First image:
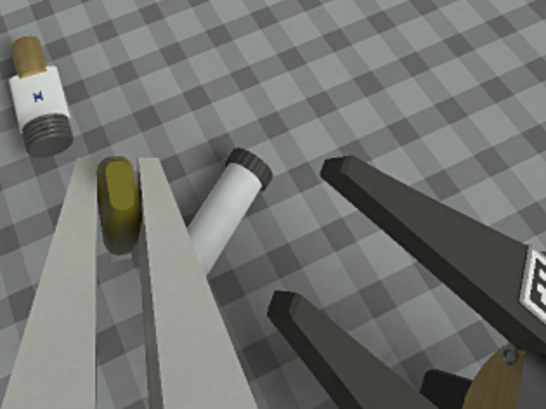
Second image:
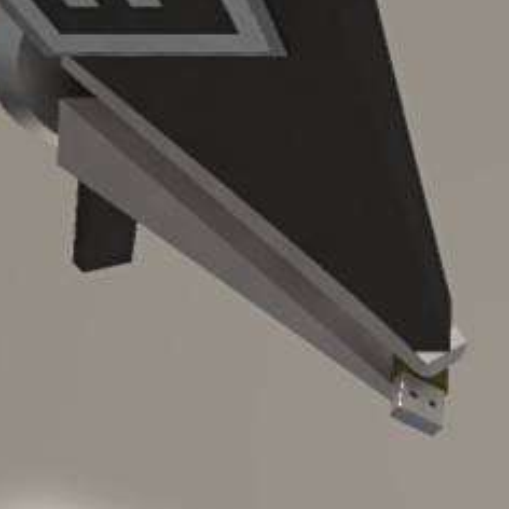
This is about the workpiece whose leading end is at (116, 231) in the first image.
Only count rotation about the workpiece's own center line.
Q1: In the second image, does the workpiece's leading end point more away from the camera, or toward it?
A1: Toward
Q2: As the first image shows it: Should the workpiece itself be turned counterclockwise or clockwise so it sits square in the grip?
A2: Clockwise
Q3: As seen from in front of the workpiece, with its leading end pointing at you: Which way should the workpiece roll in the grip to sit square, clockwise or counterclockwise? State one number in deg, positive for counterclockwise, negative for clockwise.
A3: +9
